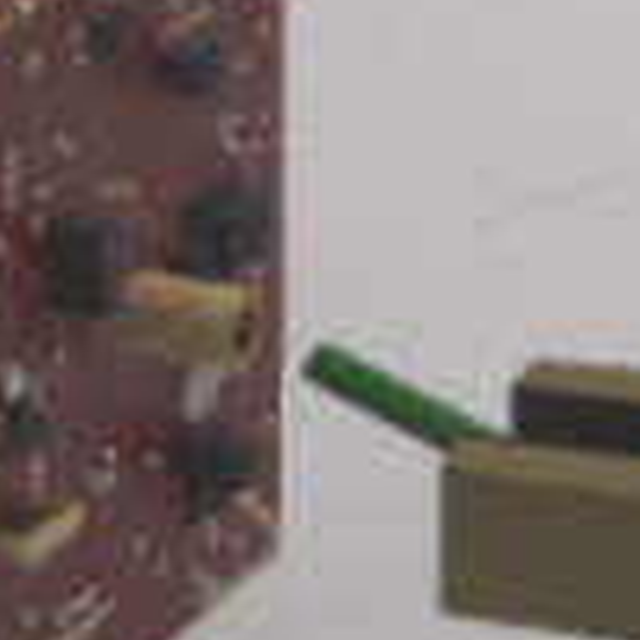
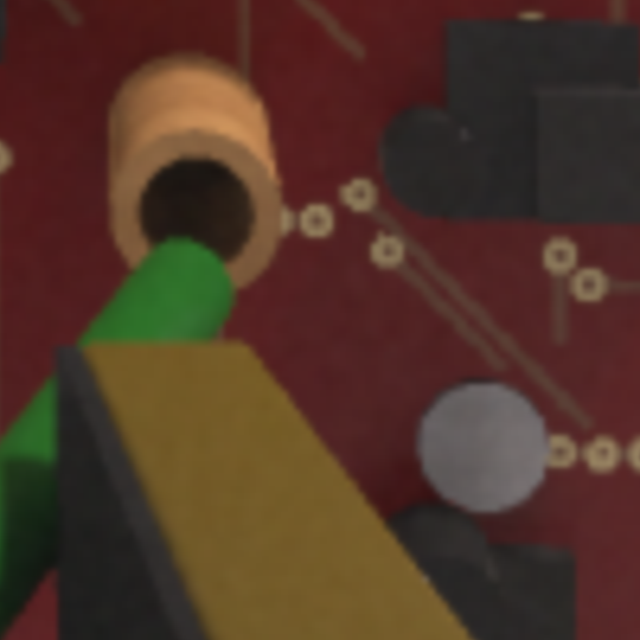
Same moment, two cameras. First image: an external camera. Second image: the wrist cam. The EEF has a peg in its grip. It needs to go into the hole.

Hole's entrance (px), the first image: (244, 333)
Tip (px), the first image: (318, 362)
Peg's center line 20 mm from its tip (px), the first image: (450, 431)
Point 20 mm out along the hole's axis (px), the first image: (408, 369)
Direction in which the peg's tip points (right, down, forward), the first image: [-0.80, -0.30, 0.52]
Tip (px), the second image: (184, 288)
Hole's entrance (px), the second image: (196, 214)
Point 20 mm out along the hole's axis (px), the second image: (210, 335)
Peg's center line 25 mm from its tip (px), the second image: (33, 493)
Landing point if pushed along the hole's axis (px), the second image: (179, 232)
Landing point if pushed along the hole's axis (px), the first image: (240, 345)

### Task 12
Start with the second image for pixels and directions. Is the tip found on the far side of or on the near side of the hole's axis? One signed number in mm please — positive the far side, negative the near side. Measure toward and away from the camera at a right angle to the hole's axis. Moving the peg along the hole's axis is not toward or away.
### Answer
1

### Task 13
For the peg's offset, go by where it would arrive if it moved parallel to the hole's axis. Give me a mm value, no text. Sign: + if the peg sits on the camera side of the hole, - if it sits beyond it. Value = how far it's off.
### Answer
-1

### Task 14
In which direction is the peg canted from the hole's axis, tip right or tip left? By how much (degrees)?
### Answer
Right, 17°

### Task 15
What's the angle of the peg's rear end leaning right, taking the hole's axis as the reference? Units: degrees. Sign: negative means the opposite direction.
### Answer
-17

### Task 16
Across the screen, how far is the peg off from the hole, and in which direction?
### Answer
1 mm to the left

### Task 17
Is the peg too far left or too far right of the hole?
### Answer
left

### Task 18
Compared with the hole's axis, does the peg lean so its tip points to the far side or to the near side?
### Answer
Near side

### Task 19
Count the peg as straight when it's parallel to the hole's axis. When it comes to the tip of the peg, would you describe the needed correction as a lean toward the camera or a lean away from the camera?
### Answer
Away

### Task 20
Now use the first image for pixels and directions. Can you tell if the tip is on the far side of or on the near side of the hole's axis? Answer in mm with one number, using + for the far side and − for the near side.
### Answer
0

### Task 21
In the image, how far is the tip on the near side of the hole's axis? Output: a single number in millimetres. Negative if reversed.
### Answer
0
